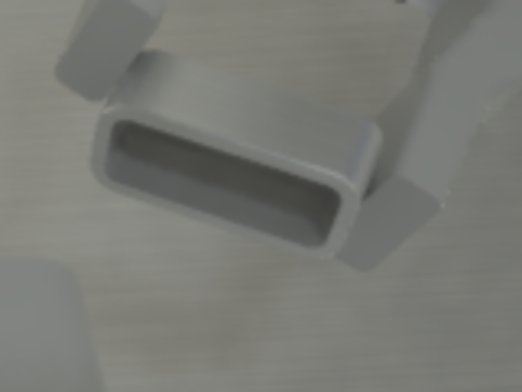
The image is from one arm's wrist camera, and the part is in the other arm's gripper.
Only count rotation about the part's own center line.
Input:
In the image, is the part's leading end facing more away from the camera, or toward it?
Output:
Toward

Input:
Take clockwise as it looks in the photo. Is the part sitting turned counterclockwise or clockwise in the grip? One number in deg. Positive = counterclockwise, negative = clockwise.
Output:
19.1

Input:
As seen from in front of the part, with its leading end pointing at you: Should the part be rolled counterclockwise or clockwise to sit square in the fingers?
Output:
Clockwise

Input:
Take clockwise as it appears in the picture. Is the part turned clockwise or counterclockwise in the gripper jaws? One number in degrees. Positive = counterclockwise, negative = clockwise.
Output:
19.1
